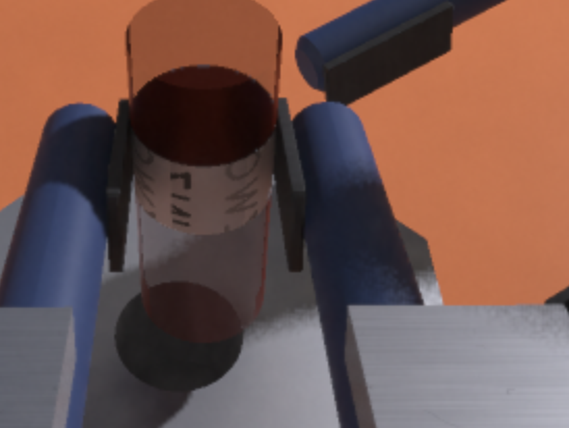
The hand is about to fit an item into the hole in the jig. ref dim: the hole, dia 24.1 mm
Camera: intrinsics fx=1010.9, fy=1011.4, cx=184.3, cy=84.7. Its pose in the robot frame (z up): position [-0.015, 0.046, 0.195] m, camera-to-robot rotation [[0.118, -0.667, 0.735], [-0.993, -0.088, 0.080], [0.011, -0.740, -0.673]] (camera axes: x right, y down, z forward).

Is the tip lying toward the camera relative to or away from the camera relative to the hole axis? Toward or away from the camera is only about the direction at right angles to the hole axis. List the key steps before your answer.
Tip at (202, 293), hole at (178, 334)
Gap along the axis ≈ 8.0 mm
Pushed straight in, it lands at (201, 318)
Its miss has a component of 16.1 px away from the camera
Scale that way ≈ 4.5 px/mm
Offset = 16.1 / 4.5 = 3.6 mm
Answer: Away

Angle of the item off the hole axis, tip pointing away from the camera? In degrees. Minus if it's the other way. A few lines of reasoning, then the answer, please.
If it were straight, the item would be seen about 36° from end-on
It's seen about 36° from end-on
Its top leans 36 - 36 = 0°
Answer: 0

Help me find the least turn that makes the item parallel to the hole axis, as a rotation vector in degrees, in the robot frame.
[1, 0, 0]

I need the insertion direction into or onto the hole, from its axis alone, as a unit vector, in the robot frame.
[0.00, 0.00, -1.00]

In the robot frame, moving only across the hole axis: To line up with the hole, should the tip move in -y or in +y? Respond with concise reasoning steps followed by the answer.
Move right ≈ -4.2 mm, along [0.09, -1.00, 0.00]
Move away from the camera ≈ -3.6 mm, along [1.00, 0.09, 0.00]
y: -4.2 × -1.0 + -3.6 × 0.09 = 3.9 mm
Answer: +y

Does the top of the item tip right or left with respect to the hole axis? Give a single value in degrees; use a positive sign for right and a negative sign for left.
-1
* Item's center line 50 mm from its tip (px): (203, 94)
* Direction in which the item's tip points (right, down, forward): [0.01, 0.74, 0.67]
